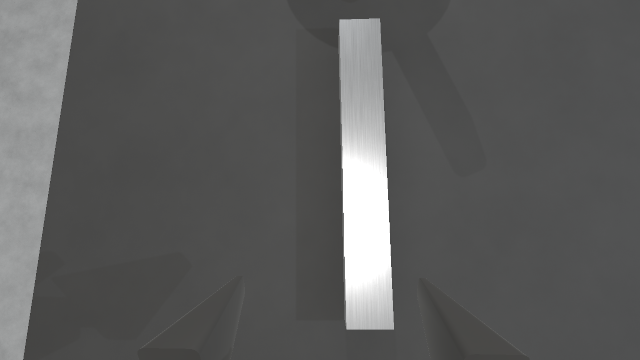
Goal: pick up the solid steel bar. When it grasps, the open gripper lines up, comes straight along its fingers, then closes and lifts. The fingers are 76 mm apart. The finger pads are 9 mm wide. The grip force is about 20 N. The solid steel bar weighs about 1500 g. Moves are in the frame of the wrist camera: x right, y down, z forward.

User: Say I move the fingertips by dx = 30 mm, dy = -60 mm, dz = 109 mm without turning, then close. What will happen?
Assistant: It's held firmly, and lifts cleanly.

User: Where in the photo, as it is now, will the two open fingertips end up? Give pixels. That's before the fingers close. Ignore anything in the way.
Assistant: (315, 161) and (416, 161)

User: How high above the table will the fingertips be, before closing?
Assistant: 10 mm

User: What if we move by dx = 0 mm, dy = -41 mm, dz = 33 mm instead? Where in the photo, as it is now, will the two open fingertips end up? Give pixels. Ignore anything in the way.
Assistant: (257, 189) and (399, 189)

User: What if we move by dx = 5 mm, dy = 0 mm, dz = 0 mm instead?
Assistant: (255, 283) and (428, 285)
